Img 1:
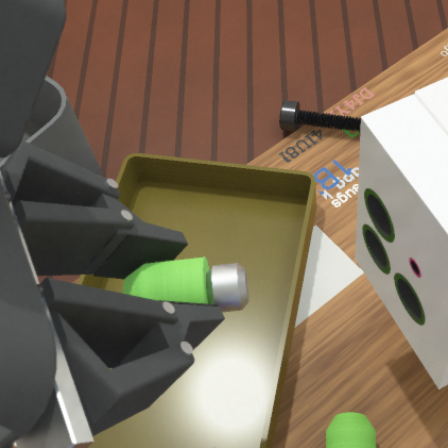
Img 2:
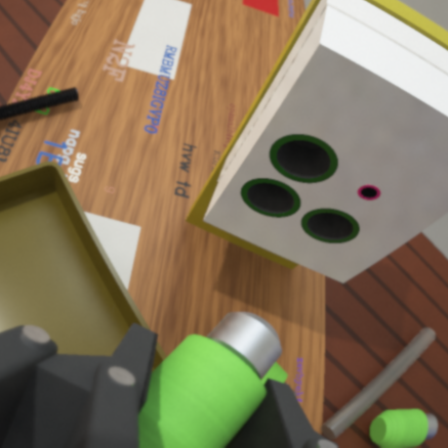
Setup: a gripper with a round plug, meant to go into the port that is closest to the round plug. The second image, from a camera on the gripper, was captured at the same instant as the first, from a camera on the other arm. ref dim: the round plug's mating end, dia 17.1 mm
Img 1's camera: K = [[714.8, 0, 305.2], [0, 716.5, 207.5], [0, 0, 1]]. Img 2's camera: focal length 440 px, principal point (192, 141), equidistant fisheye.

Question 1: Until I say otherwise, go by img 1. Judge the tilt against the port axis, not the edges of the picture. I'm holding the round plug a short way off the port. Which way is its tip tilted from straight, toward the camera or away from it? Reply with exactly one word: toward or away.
toward
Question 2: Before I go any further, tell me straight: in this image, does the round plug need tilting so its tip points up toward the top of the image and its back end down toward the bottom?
Yes
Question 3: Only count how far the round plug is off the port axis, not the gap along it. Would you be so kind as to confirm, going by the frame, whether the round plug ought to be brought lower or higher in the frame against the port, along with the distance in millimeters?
Higher, 2.6 mm
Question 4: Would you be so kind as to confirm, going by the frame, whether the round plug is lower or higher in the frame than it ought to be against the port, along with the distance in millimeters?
Lower, 2.6 mm
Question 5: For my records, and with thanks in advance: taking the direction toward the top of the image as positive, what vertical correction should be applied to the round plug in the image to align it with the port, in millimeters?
+2.6 mm
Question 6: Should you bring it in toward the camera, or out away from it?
In toward the camera
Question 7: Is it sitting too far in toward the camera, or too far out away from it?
Too far out away from it
